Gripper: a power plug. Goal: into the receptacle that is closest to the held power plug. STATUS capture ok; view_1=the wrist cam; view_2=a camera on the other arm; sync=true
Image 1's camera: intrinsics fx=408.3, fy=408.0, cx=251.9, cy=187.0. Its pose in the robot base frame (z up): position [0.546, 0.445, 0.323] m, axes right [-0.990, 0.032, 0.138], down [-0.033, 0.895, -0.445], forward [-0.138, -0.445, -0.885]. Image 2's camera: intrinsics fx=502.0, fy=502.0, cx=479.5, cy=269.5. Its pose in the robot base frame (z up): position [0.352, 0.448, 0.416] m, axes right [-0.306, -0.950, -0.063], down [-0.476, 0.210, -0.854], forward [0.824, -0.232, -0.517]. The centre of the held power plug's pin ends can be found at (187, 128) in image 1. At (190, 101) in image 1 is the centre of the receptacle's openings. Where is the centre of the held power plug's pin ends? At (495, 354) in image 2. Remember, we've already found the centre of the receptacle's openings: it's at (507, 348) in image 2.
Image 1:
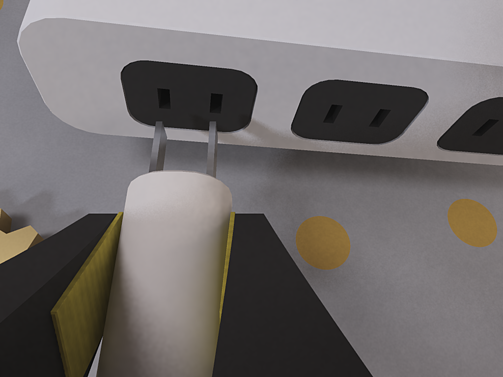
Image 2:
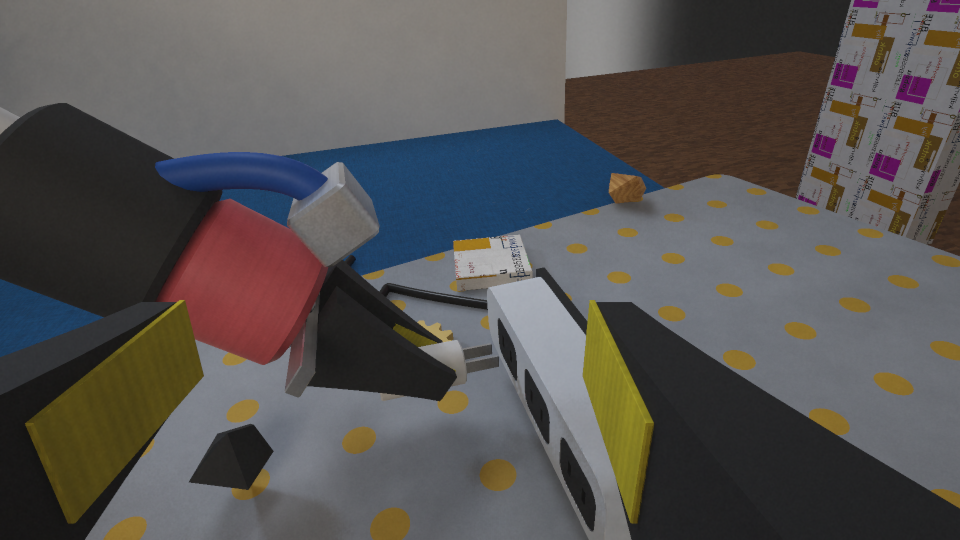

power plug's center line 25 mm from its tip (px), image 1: (179, 222)
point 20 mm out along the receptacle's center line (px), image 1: (184, 172)
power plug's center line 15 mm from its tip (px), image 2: (467, 360)
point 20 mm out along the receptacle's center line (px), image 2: (470, 357)
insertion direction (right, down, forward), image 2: [0.96, -0.19, 0.20]
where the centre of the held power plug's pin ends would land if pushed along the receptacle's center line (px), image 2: (507, 351)
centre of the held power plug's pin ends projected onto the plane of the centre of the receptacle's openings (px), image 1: (189, 106)
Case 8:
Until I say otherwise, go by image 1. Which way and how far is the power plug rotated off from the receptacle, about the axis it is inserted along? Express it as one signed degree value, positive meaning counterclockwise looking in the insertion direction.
+8°
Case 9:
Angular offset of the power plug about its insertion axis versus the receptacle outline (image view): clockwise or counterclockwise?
counterclockwise
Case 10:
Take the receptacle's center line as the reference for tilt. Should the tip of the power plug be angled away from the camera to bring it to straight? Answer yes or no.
no
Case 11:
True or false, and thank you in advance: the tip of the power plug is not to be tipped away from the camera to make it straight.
True
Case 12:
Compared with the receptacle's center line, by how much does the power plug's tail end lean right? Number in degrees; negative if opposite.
0
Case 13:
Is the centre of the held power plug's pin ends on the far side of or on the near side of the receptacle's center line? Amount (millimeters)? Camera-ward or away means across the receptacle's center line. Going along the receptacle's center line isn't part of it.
2 mm to the far side
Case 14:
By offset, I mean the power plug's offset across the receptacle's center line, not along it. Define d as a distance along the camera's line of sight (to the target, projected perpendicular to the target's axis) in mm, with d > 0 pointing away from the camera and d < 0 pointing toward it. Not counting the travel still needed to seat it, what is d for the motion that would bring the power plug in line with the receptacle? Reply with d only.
-2
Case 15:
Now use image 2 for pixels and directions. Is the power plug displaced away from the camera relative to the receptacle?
Yes
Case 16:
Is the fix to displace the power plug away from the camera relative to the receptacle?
No
